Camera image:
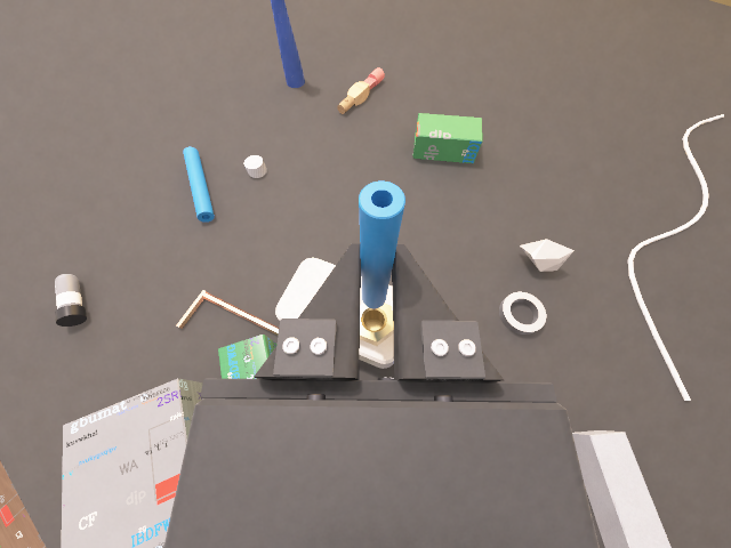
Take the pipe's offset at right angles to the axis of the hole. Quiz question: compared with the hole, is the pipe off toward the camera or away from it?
Away from it
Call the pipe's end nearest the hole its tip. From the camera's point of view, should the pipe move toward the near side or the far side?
Toward the near side.
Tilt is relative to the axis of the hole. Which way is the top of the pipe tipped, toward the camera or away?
toward
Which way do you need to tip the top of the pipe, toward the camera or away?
away
